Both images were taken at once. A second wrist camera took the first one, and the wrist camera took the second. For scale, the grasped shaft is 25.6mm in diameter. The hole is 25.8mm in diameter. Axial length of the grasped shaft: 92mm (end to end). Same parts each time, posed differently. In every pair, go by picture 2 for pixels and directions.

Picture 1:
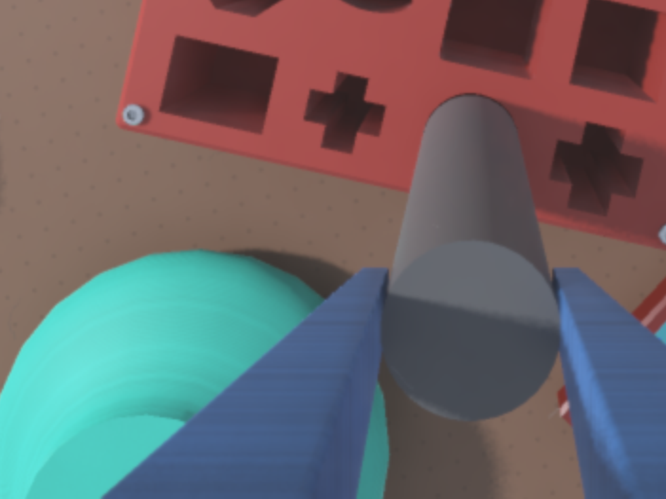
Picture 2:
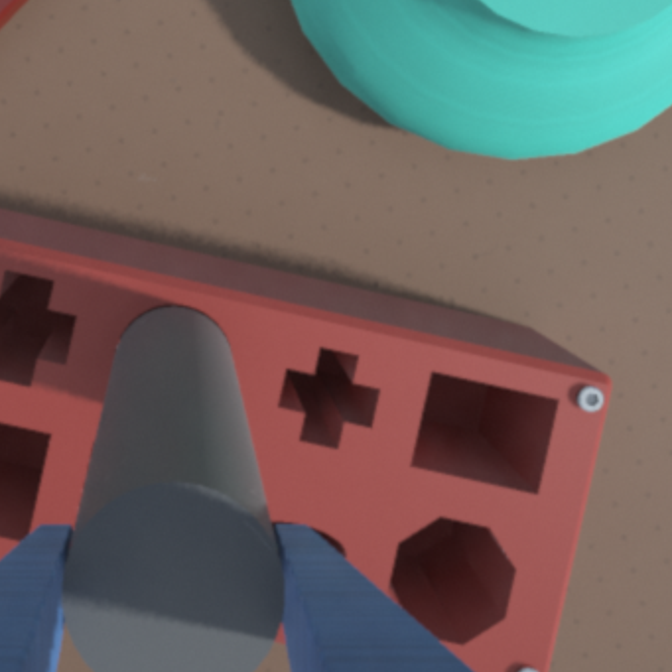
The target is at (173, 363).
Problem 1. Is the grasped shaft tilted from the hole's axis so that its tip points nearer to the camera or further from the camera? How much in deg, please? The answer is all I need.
0°
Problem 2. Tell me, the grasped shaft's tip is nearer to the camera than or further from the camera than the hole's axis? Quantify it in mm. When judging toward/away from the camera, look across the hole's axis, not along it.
0.0 mm
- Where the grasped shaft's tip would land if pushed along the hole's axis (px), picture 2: (173, 363)

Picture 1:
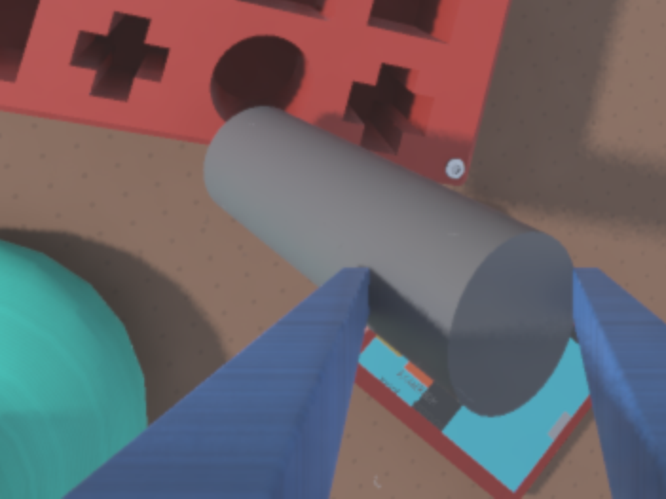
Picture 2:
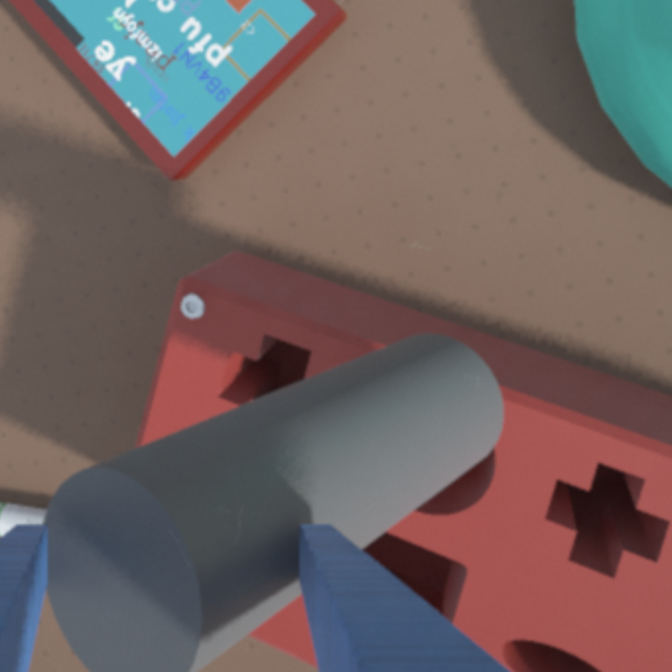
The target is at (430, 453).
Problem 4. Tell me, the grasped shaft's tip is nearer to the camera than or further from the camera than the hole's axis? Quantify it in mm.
Nearer, 15.4 mm
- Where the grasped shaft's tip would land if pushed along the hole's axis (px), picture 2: (441, 380)

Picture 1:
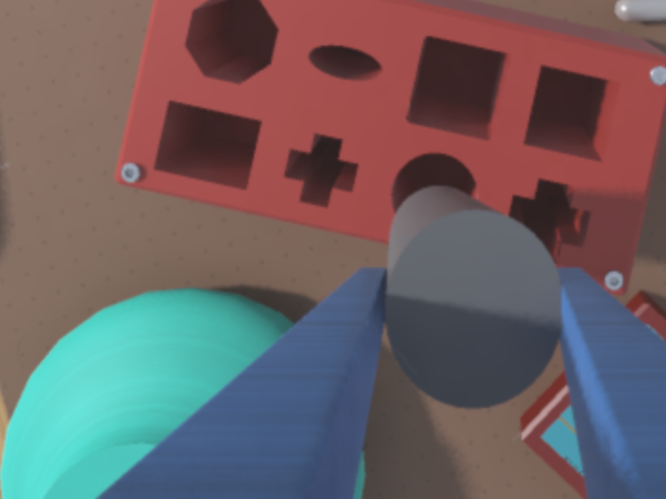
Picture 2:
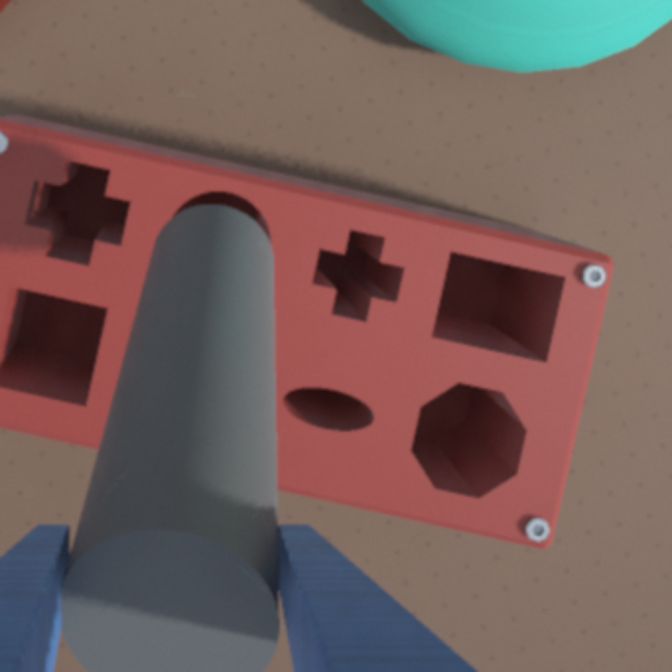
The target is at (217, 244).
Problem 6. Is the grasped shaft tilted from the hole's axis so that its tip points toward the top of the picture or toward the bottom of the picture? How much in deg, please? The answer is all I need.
Up, 17°
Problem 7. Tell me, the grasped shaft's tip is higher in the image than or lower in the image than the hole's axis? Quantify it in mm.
Higher, 0.7 mm
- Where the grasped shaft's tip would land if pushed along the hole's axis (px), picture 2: (207, 241)
